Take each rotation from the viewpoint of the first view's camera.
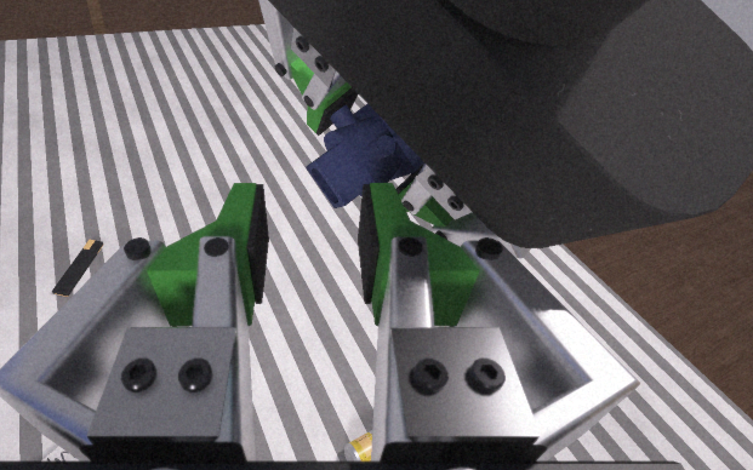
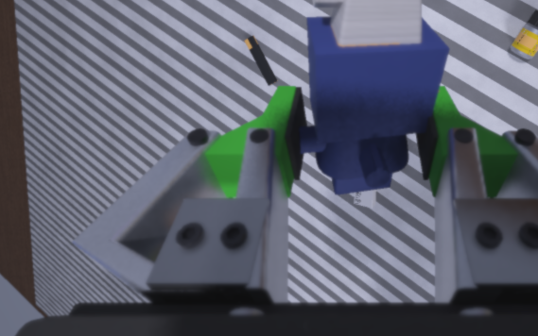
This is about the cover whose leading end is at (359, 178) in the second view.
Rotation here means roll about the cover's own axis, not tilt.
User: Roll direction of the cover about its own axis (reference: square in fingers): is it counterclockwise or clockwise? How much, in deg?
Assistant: clockwise, 13 degrees

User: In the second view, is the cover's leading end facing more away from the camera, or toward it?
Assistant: away
